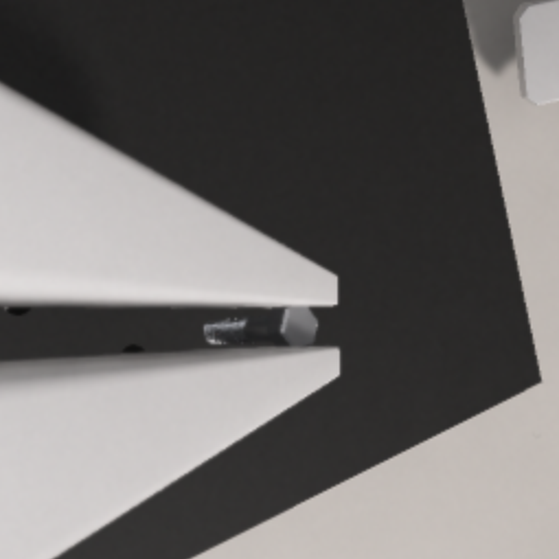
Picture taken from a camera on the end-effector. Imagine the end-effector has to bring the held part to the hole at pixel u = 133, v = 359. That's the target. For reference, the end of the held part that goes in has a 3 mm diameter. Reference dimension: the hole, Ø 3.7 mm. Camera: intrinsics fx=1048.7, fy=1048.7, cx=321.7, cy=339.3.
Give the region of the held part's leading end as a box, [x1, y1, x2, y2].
[202, 319, 223, 344]
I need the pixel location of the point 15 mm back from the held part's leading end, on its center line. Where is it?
(291, 327)
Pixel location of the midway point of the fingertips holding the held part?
(278, 326)
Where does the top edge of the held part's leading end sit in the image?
(212, 319)
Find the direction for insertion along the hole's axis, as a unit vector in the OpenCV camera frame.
[-0.61, 0.00, 0.79]
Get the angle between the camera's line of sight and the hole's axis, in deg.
27 deg
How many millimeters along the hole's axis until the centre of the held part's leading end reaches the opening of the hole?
7 mm
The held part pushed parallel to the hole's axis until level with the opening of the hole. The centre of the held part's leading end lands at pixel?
(184, 332)
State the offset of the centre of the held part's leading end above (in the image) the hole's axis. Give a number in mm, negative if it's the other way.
3
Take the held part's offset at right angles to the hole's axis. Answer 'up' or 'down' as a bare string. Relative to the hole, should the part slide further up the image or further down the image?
down
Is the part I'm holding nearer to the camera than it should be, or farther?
It's farther than it should be.
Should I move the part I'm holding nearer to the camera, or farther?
I should move it nearer.
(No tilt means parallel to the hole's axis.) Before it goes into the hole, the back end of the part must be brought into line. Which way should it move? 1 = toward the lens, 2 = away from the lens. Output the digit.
1
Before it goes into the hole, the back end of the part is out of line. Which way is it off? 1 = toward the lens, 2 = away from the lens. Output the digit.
2
